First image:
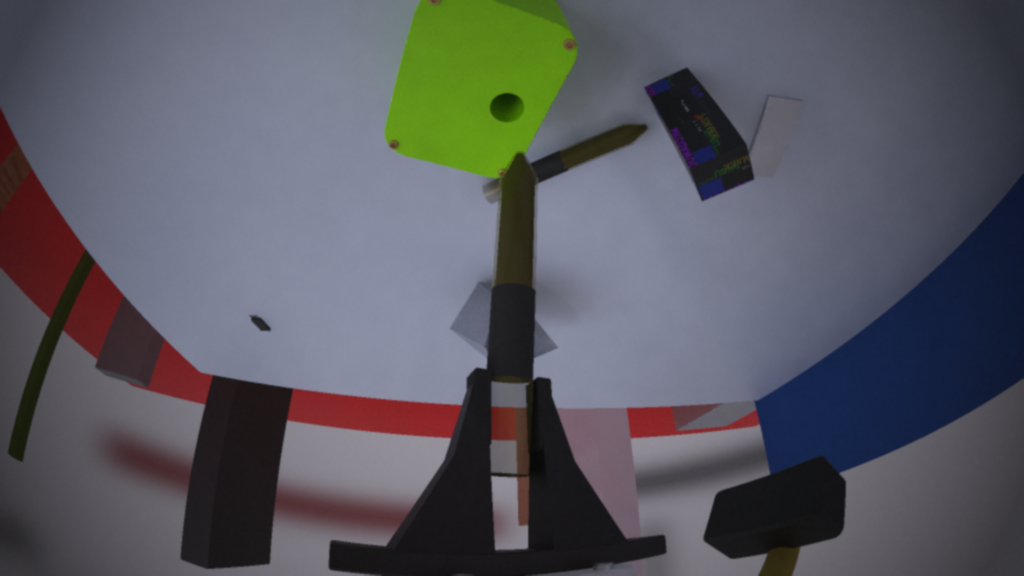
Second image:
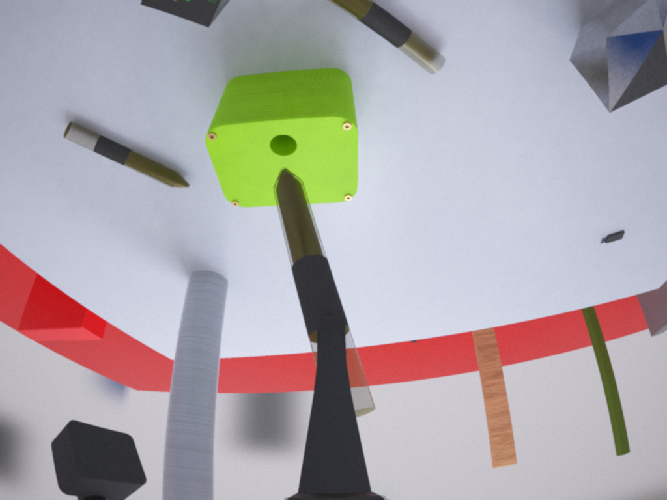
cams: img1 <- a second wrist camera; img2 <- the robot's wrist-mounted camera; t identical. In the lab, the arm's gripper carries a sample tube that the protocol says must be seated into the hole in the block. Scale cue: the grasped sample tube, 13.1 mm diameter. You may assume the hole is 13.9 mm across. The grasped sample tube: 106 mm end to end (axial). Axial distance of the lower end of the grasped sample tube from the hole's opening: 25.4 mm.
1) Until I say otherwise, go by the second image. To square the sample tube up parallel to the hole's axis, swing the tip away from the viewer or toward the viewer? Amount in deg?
toward, 5°
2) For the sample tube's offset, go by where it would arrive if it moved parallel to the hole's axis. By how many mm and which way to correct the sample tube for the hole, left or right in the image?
1.6 mm left
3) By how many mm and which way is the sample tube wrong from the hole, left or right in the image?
1.6 mm right
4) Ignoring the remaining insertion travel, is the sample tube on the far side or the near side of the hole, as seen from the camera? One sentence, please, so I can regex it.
It is on the near side.
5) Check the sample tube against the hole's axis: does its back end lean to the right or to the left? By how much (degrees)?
right, 13°
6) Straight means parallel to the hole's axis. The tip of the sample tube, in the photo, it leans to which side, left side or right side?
left
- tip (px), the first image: [520, 153]
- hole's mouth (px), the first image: [507, 107]
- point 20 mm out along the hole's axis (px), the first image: [507, 134]
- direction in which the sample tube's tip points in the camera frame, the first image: [0.05, -0.93, 0.37]
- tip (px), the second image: [283, 170]
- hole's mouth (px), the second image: [283, 145]
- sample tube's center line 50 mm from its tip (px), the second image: [308, 259]
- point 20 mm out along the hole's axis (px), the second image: [280, 172]
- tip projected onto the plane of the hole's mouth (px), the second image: [287, 135]
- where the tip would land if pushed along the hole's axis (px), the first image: [517, 118]
